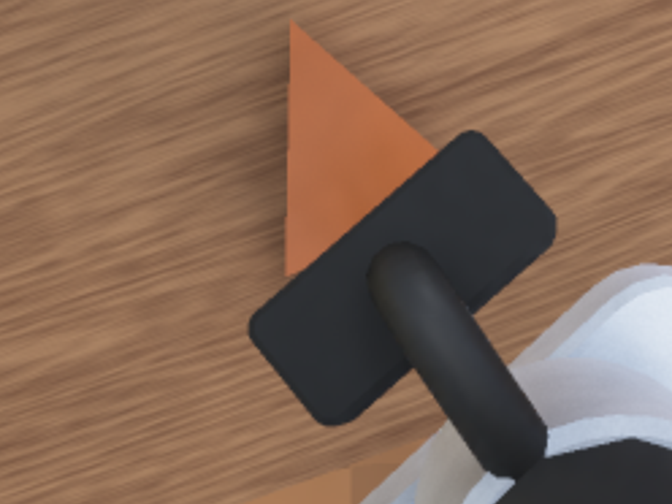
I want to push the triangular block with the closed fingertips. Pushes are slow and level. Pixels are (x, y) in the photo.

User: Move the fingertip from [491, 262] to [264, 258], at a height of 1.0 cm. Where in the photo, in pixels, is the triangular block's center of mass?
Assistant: [352, 160]

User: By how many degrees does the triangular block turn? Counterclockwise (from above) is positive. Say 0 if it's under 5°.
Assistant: -20
